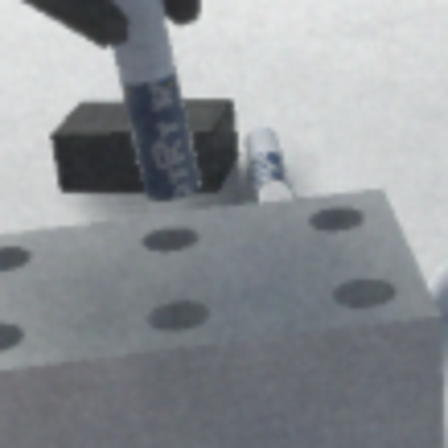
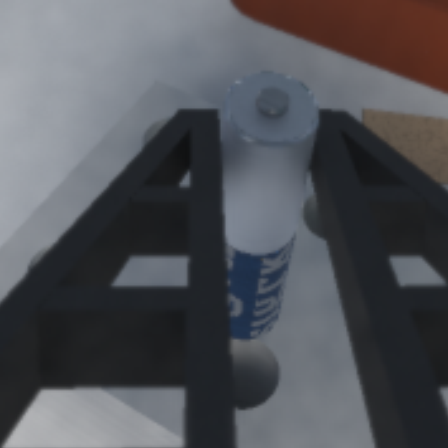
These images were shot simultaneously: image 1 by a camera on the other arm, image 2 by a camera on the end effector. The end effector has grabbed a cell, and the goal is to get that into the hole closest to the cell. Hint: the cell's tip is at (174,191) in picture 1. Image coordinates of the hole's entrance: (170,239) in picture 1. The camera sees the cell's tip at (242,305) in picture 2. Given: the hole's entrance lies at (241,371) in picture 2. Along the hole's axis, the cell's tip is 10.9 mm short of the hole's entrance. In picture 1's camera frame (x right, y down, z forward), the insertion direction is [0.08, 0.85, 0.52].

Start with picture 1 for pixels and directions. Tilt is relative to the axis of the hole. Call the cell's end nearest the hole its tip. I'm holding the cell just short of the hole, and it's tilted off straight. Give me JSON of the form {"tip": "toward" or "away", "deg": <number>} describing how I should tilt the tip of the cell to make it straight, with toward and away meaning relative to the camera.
{"tip": "away", "deg": 4}
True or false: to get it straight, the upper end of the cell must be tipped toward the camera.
True
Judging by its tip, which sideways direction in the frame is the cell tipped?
Right
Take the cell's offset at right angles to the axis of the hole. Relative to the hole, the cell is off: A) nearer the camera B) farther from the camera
A
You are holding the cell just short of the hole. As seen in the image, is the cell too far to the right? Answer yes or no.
Yes
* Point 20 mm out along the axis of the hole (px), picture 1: (157,141)
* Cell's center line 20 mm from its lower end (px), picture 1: (150,87)
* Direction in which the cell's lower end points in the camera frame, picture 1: [0.18, 0.87, 0.46]
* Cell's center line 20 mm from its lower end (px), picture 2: (254,226)
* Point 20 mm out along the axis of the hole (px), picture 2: (245,287)
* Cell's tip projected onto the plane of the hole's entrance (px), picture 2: (240,348)
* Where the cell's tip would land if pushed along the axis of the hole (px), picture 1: (180,244)
